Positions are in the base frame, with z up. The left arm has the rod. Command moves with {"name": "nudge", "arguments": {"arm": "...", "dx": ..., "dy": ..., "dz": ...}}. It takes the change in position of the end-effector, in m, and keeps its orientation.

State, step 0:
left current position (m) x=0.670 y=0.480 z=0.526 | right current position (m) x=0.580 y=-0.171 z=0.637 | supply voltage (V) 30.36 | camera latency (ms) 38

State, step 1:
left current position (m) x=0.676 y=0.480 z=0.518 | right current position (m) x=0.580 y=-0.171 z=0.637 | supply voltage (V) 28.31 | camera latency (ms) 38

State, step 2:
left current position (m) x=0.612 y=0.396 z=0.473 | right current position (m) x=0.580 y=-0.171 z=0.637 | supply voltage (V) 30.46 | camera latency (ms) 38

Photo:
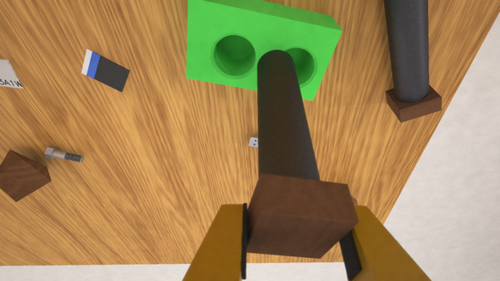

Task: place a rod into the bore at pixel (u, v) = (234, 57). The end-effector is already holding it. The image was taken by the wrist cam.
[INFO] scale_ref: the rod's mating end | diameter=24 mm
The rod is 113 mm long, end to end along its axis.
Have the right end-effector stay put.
{"name": "nudge", "arguments": {"arm": "right", "dx": 0.000, "dy": 0.000, "dz": 0.000}}

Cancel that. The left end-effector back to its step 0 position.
{"name": "nudge", "arguments": {"arm": "left", "dx": 0.058, "dy": 0.084, "dz": 0.053}}
